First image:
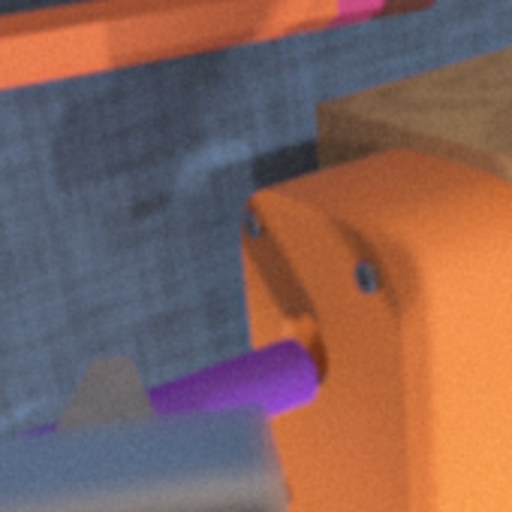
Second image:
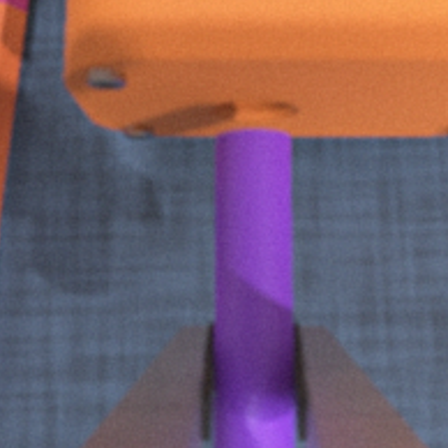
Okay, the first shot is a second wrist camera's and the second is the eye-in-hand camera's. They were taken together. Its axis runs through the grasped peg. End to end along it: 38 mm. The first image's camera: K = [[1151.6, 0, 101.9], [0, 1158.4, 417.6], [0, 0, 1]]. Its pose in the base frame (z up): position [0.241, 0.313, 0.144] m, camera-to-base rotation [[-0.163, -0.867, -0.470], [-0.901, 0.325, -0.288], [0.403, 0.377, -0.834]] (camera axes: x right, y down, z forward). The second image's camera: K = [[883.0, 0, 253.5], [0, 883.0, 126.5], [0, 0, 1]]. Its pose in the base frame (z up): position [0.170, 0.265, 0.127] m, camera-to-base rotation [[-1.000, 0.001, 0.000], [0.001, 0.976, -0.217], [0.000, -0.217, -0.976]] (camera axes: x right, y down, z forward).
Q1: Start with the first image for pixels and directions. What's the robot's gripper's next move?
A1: Move the grasped peg 2.4 mm up in the image and 4.5 mm away from the camera. Then slide it straight in.
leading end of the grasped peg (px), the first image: (297, 369)
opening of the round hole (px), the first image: (304, 347)
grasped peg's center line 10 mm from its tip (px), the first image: (232, 393)
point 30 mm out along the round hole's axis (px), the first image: (108, 419)
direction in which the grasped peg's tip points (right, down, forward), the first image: [0.90, -0.33, 0.29]
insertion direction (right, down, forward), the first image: [0.90, -0.33, 0.29]
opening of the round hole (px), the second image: (254, 111)
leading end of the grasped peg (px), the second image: (252, 137)
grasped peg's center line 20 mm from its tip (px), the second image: (253, 310)
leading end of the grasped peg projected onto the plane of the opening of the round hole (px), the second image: (252, 101)
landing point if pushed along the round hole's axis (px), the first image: (325, 359)
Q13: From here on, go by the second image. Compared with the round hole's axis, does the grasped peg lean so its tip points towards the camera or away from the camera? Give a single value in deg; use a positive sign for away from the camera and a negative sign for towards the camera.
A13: 0.0
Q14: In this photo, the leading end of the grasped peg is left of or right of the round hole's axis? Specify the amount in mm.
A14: 0.2 mm left
